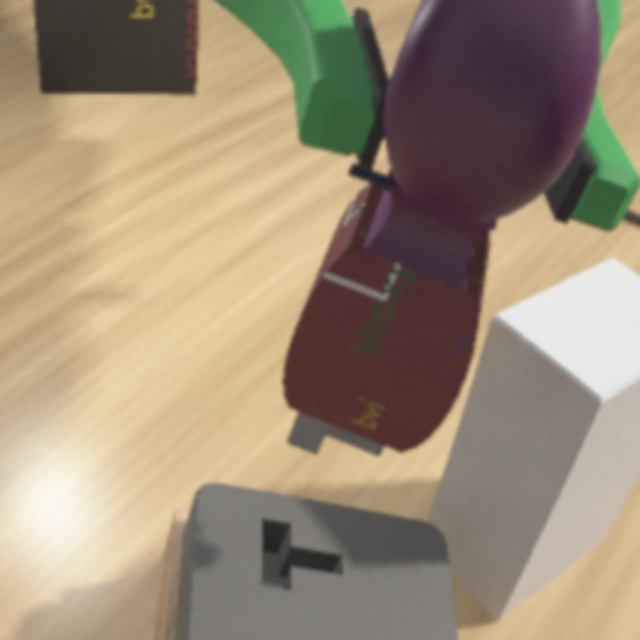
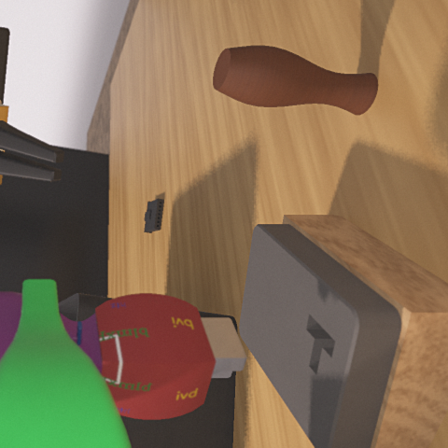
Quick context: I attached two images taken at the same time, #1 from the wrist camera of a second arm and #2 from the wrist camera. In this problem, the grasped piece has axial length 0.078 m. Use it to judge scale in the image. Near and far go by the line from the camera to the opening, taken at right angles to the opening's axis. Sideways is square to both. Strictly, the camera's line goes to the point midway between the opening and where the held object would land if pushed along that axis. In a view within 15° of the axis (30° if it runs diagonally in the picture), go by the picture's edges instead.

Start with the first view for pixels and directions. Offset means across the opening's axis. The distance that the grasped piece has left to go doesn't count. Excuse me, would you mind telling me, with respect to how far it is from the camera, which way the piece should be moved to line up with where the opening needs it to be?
Nearer the camera

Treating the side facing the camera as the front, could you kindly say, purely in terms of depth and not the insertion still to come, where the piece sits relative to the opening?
Behind it

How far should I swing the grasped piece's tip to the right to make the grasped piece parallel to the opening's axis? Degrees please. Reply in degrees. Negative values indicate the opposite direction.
0

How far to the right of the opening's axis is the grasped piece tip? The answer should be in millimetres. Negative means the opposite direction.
-3

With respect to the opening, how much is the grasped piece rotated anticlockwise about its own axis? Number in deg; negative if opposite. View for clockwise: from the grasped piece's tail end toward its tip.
-15

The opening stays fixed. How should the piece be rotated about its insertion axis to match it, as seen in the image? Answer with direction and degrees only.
counterclockwise 15 degrees
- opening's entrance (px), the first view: x=302, y=558
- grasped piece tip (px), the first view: x=339, y=432
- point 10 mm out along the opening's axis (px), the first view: x=319, y=521
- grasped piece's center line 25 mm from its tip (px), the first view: x=393, y=308
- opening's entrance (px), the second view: x=317, y=349
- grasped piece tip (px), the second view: x=233, y=354
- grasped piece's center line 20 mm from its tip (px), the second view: x=160, y=354
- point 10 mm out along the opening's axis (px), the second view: x=281, y=349
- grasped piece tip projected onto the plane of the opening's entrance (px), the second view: x=327, y=354
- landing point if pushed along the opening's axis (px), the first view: x=294, y=533

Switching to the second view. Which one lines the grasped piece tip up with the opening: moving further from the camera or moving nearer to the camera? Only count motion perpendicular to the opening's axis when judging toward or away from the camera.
further

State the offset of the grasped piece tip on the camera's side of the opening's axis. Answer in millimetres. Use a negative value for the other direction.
5
